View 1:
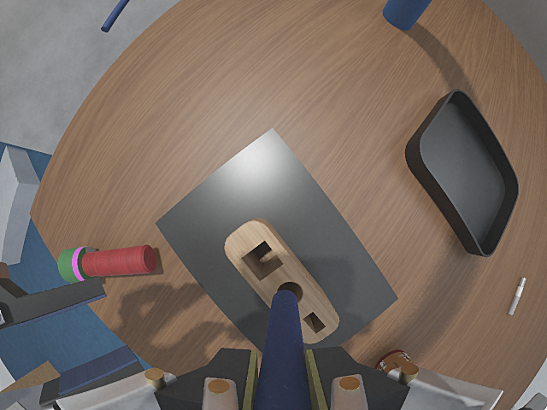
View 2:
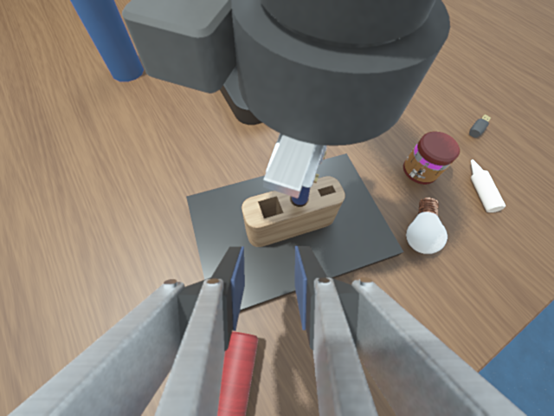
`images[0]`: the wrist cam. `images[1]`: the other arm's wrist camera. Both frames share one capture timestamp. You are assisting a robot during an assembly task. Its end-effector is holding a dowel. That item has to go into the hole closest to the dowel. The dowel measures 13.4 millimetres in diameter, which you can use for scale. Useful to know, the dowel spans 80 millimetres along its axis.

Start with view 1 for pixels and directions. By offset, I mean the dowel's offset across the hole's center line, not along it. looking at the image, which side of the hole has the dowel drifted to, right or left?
left

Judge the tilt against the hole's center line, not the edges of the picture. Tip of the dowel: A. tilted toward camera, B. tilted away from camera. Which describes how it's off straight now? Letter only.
B

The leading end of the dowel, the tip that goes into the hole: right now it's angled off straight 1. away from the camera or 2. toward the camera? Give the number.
1

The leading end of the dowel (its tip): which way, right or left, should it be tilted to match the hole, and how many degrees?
Left, 3°

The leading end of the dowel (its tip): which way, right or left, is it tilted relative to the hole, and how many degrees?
Right, 3°

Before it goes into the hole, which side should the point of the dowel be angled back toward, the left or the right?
It should be angled back toward the left.
